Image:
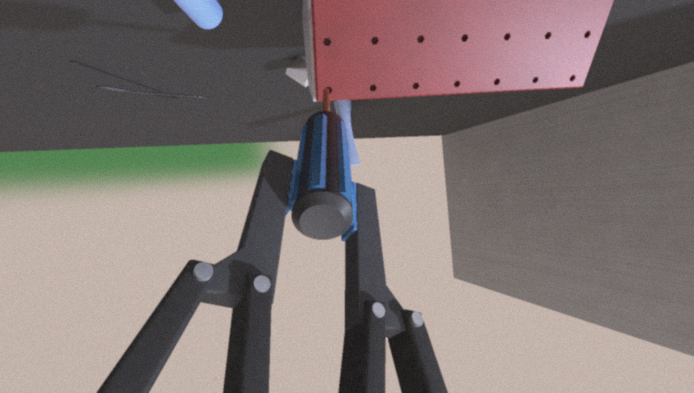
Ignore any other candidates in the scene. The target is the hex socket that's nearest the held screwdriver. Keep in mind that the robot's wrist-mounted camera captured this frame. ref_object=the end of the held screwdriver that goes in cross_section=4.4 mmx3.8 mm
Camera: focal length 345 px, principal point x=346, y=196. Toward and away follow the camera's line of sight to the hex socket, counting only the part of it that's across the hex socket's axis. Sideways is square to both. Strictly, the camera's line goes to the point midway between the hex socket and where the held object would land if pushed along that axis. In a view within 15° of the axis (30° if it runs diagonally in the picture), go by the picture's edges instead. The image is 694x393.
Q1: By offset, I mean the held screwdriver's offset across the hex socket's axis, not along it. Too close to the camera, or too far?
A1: Too close.
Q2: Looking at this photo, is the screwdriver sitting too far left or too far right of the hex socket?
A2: It's sitting too far left.
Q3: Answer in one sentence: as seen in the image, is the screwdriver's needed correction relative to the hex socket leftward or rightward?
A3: Its needed correction is rightward.
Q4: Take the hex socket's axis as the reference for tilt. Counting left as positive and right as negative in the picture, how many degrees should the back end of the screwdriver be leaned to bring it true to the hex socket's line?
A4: -8.2°
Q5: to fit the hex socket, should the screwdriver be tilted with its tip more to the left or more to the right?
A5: left
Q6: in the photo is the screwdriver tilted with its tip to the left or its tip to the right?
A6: right
